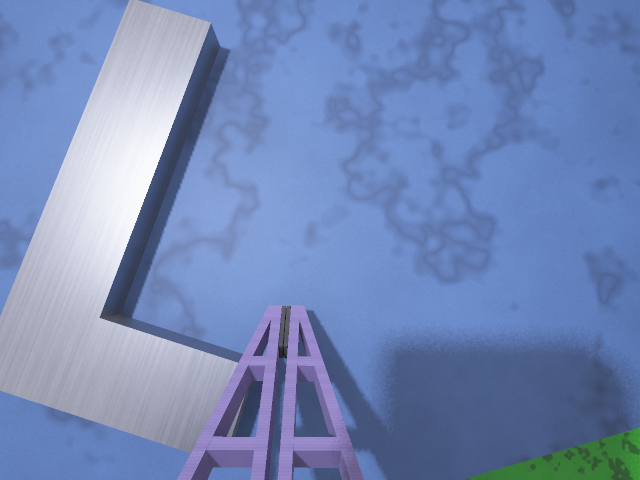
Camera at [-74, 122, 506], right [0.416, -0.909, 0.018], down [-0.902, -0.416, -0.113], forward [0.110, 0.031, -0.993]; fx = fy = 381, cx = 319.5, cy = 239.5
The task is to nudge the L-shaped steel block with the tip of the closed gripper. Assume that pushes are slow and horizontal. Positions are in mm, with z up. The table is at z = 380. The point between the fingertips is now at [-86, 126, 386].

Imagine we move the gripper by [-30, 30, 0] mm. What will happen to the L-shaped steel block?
It slides, and turns clockwise by about 25° (seen from above).

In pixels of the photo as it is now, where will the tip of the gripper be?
[154, 362]
